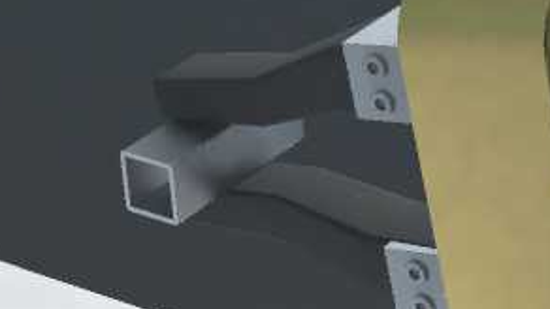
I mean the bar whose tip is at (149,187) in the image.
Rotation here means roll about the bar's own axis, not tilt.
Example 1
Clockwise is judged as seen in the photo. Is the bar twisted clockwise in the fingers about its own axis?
yes

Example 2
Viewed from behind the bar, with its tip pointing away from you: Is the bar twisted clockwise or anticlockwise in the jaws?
anticlockwise
